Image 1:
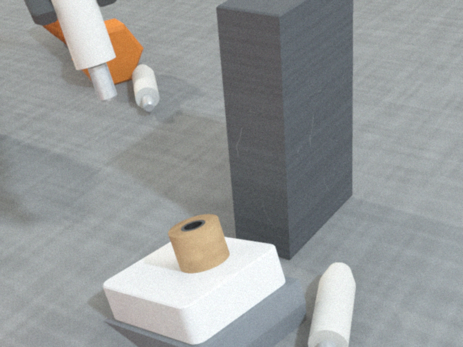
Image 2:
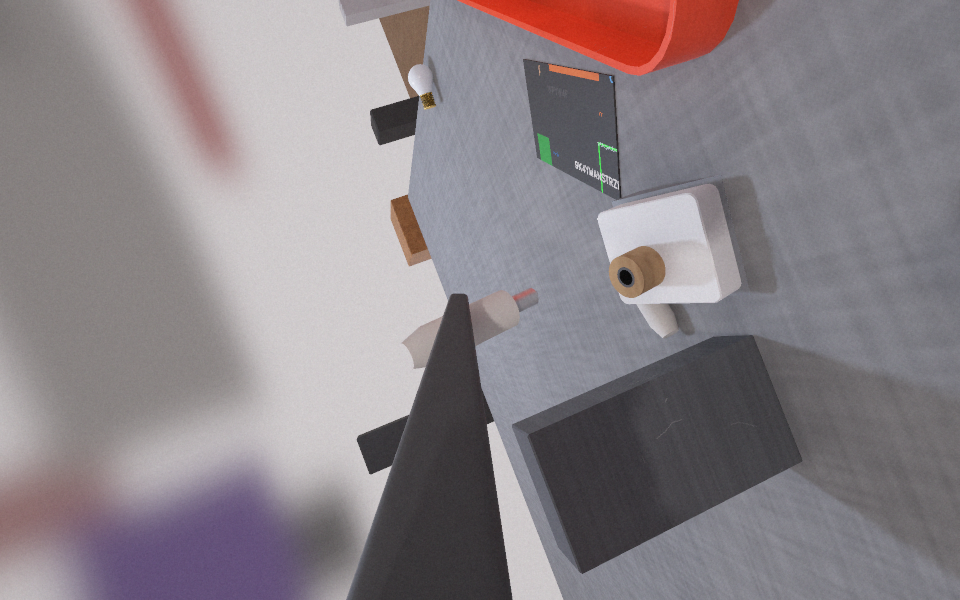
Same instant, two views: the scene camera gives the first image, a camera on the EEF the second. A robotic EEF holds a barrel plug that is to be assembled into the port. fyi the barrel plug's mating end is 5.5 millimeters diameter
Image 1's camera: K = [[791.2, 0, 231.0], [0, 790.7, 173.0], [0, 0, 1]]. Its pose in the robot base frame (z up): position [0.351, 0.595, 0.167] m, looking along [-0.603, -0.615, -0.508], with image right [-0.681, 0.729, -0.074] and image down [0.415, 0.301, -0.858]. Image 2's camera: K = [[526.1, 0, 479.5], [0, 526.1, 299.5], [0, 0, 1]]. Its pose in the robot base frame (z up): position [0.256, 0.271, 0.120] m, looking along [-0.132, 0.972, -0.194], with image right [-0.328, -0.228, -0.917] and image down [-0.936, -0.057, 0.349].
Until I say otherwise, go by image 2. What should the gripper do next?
Shift the barrel plug 8.1 mm toward the bottom of the picture and 7.8 mm to the far side. Then guide it straight in.
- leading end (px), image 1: (109, 99)
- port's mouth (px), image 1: (193, 225)
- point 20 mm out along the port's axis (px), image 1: (172, 165)
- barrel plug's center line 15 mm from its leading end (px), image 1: (91, 49)
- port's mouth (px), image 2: (625, 277)
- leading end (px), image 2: (534, 295)
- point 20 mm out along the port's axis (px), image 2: (587, 297)
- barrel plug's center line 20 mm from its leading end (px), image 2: (482, 319)
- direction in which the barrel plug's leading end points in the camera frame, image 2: [0.80, -0.36, 0.48]
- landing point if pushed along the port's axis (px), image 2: (629, 249)
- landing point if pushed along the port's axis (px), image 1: (158, 238)
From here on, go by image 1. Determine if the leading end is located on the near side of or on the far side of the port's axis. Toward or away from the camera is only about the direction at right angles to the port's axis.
near side
